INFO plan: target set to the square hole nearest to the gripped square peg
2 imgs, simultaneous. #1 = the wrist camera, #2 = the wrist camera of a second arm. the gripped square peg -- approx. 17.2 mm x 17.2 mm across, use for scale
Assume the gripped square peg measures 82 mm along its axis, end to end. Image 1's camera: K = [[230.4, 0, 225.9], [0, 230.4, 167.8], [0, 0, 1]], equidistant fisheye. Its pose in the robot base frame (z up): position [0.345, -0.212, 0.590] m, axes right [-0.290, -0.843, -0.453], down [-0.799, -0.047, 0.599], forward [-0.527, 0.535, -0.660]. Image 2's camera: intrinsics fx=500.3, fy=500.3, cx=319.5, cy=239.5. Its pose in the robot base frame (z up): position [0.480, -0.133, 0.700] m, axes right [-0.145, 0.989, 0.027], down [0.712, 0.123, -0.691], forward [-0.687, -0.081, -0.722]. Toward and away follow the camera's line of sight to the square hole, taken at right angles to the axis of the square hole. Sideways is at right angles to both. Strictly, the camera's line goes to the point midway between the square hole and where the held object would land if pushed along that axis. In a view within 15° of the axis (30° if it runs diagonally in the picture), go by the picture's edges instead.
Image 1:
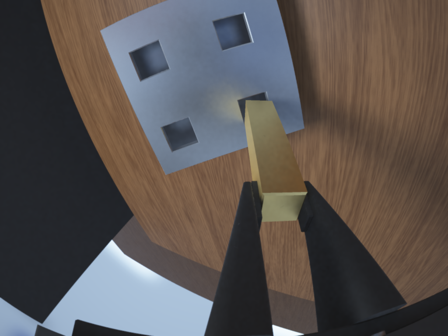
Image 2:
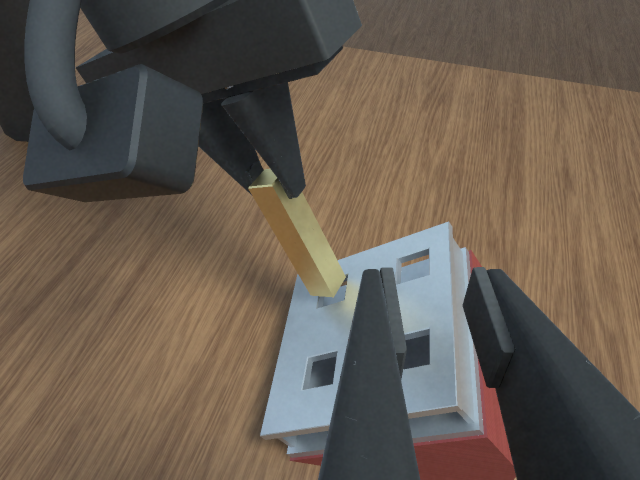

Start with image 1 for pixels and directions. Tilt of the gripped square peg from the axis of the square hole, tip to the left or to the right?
right
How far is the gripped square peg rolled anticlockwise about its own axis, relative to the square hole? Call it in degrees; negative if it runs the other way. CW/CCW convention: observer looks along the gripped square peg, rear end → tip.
-16
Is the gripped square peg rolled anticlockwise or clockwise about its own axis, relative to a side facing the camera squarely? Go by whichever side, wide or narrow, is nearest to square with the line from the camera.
clockwise
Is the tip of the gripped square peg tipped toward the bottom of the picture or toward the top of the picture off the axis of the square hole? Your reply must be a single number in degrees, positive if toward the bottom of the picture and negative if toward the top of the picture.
-9
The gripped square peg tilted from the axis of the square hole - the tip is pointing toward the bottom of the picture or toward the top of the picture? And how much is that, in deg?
9° up
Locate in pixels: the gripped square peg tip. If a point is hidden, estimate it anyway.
(257, 111)
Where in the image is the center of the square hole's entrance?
(255, 109)
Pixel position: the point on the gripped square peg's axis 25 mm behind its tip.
(263, 131)
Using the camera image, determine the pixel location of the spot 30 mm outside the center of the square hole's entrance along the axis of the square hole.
(269, 124)
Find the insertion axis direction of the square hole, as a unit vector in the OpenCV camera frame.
[-0.13, -0.51, 0.85]
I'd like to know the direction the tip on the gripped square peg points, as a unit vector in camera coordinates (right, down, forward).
[-0.01, -0.65, 0.76]
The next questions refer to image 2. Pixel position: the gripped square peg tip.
(328, 287)
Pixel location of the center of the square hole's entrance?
(332, 291)
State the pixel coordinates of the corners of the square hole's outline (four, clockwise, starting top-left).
(321, 282), (347, 274), (343, 299), (316, 307)
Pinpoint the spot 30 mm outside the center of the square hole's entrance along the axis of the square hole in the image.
(303, 261)
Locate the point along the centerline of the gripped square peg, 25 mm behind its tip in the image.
(312, 256)
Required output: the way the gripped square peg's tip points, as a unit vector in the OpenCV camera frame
[0.40, 0.75, 0.52]
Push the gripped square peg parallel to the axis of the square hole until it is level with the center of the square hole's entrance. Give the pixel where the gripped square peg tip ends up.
(331, 290)
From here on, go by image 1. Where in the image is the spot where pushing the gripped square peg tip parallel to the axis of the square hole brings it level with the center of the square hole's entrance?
(256, 110)
